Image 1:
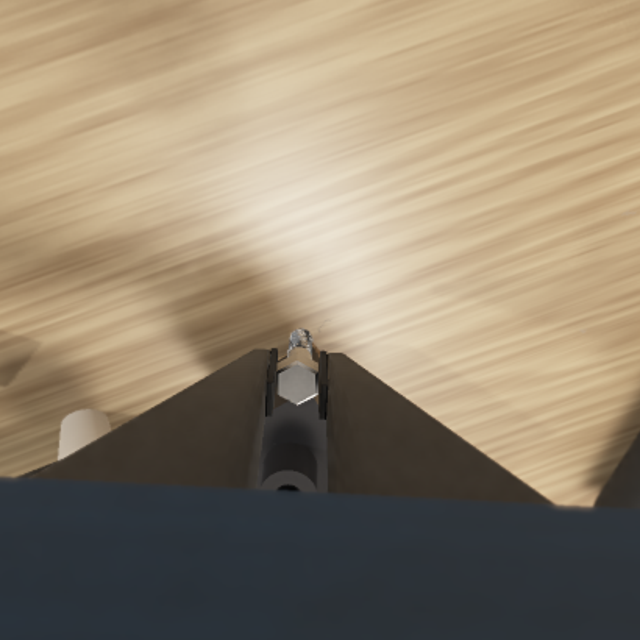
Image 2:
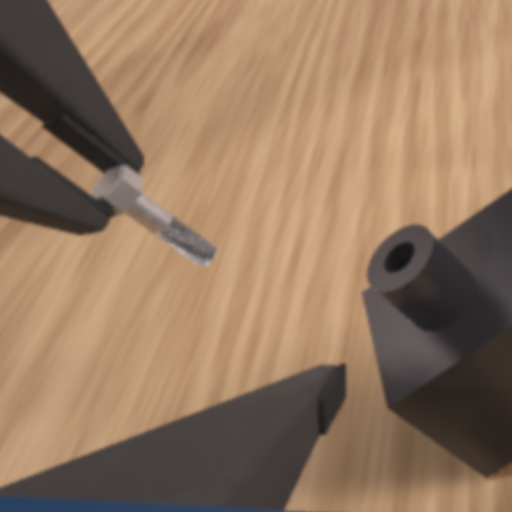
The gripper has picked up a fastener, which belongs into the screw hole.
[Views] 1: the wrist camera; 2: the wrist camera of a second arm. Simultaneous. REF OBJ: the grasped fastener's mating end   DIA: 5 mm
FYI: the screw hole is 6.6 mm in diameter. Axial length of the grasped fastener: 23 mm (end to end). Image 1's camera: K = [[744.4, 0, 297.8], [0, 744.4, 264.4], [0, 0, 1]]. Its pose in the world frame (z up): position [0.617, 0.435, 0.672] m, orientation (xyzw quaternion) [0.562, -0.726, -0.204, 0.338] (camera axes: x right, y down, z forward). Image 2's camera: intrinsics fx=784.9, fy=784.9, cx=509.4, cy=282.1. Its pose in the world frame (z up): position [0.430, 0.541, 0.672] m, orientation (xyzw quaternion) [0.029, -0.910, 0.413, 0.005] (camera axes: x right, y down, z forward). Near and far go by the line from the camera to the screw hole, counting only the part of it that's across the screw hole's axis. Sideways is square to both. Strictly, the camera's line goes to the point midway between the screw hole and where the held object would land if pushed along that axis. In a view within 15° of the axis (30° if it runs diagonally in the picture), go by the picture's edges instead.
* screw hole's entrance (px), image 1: (288, 496)
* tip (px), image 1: (301, 338)
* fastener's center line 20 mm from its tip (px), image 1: (297, 376)
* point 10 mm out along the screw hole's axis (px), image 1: (286, 521)
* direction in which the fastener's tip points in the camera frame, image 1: [0.04, -0.26, 0.96]
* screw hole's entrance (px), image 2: (399, 257)
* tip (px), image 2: (208, 257)
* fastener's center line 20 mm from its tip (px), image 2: (122, 195)
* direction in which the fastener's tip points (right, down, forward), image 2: [0.50, 0.53, 0.68]
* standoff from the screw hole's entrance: 7.6 mm
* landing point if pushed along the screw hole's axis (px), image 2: (237, 278)
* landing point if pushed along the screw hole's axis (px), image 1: (302, 326)
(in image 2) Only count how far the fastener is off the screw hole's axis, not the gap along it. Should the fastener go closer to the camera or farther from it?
Closer
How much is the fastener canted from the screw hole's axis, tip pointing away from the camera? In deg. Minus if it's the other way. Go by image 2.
0
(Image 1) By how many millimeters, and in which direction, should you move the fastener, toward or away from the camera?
43.4 mm away from the camera
